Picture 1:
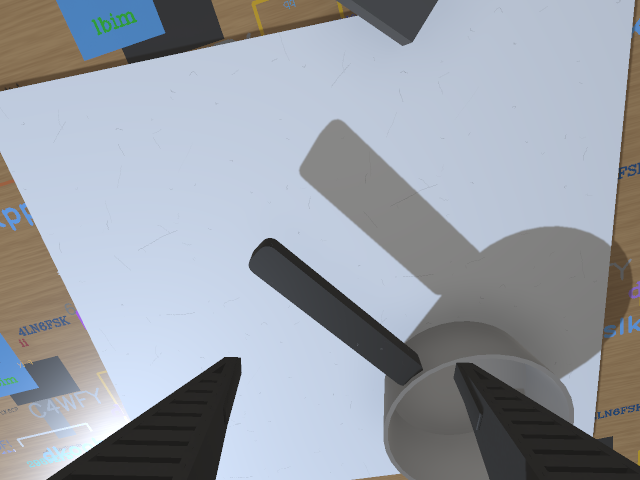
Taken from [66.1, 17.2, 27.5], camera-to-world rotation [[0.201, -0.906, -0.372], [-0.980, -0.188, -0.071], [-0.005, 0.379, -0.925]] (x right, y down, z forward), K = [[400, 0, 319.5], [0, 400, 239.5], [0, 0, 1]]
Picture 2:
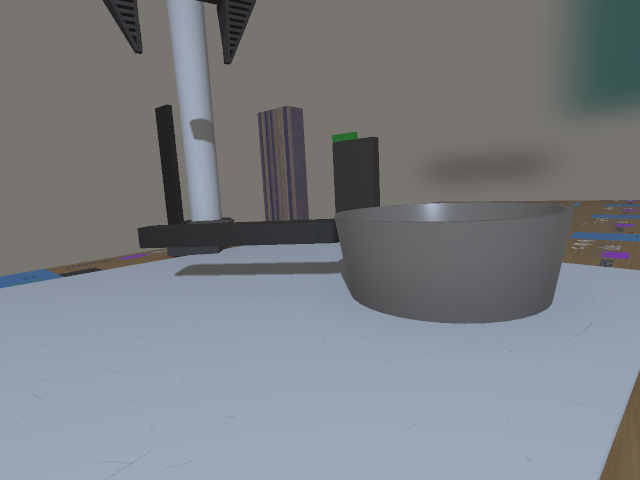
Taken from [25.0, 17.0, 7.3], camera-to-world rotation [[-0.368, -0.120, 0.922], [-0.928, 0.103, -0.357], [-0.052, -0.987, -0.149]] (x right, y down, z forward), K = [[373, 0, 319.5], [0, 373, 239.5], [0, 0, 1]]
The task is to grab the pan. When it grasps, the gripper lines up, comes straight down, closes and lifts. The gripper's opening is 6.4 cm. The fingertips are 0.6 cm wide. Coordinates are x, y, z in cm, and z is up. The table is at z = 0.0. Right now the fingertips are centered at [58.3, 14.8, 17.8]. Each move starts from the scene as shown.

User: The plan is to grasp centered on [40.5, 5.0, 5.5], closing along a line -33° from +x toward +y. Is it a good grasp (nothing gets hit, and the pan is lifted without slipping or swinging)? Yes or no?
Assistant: No

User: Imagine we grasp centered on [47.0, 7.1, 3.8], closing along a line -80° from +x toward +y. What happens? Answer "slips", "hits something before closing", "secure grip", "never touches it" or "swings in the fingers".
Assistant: swings in the fingers
